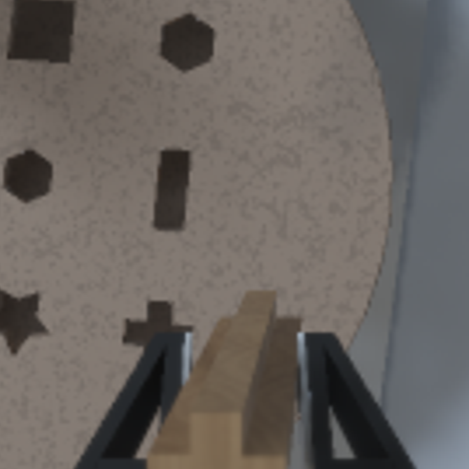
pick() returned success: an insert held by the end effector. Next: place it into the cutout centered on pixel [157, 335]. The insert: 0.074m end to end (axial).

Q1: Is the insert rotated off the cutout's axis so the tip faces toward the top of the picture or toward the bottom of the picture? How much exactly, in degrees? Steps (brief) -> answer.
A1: Tip at x=261, y=331
50 mm back along its center line: x=236, y=413
If it were straight, that would be at x=267, y=419
The difference has a component of 5.4 px toward the top of the picture
At about 8.73 px/mm, that's 5.4 / 8.73 = 0.6 mm
Its tail end leans asin(0.6 / 50) = 1° that way, so its tip points toward the bottom of the picture
Final answer: 1° down
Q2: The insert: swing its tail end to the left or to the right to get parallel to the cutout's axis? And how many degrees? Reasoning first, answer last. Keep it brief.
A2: Tip at x=261, y=331
50 mm back along its center line: x=236, y=413
If it were straight, that would be at x=267, y=419
The difference has a component of 31.1 px to the left
At about 9.07 px/mm, that's 31.1 / 9.07 = 3.4 mm
Its tail end leans asin(3.4 / 50) = 4° that way, so its tip points to the right
Final answer: 4° right
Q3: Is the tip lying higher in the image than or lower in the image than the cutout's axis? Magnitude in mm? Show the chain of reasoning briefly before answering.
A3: Tip at x=261, y=331, cutout at x=157, y=335
Gap along the axis ≈ 34.5 mm
Pushed straight in, it lands at x=258, y=294
Its miss has a component of 40.5 px toward the top of the picture
Scale that way ≈ 5.41 px/mm
Offset = 40.5 / 5.41 = 7.5 mm
Final answer: 7.5 mm higher
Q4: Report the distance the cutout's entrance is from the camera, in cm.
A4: 21.4 cm
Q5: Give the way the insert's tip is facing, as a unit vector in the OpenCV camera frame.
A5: [0.07, -0.14, 0.99]
